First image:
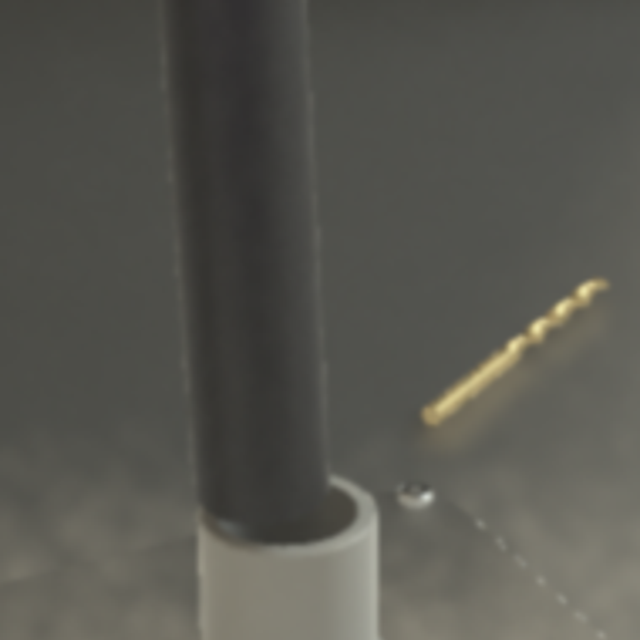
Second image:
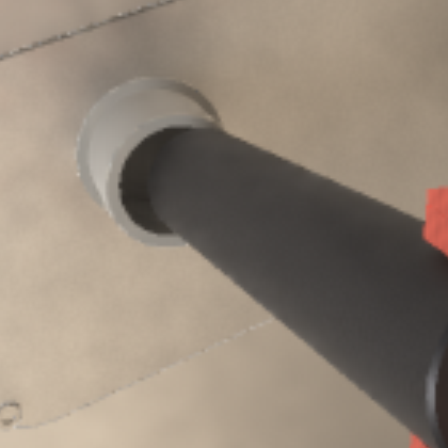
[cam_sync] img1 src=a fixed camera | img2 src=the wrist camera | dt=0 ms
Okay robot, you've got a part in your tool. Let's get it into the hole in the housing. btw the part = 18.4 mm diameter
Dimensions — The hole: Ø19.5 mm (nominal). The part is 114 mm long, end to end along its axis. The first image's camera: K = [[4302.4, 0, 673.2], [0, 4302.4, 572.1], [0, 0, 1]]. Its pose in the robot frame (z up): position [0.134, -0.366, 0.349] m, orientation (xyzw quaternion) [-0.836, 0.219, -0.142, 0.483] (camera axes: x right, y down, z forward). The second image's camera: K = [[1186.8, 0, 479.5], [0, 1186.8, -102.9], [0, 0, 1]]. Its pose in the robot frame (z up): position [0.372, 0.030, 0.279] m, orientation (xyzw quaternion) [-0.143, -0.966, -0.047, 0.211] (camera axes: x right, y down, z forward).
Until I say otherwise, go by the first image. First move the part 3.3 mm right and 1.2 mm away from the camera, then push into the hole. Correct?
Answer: Not yet. Swing the part's back end 5.2° away from the camera, pivoting on its leading end. Then make that move, and push it straight in.
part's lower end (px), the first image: (261, 486)
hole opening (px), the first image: (287, 511)
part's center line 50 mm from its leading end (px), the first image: (241, 160)
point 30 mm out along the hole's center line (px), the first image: (283, 311)
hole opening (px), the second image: (176, 180)
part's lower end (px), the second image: (201, 180)
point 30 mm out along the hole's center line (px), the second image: (212, 229)
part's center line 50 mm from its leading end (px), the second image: (292, 238)
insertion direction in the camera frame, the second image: [-0.42, -0.03, 0.91]
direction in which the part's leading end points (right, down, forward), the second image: [-0.46, 0.06, 0.89]
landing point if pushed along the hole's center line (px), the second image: (195, 174)
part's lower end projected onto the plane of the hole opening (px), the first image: (262, 516)

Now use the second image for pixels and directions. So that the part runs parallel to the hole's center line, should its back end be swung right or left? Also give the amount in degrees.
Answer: left, 2.5°

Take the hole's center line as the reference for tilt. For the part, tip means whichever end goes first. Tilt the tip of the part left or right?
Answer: Right
